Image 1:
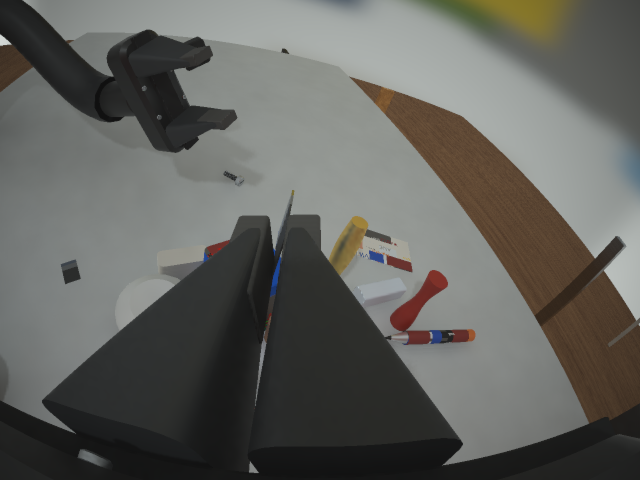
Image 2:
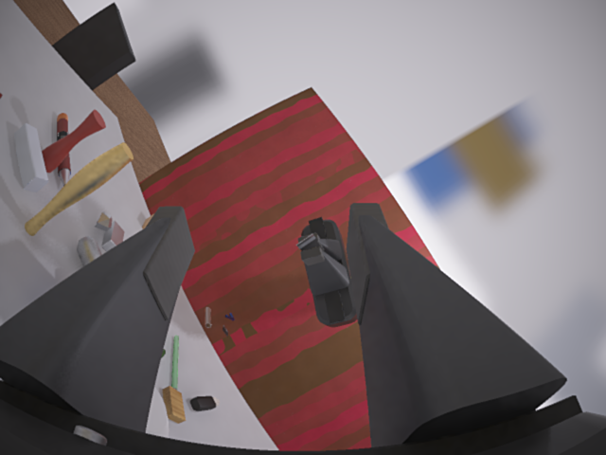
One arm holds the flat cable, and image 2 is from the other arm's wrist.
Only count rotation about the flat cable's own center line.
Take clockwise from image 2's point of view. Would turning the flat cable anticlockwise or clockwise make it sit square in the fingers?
clockwise

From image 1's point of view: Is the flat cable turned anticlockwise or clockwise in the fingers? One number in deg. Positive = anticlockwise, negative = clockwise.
-19.7
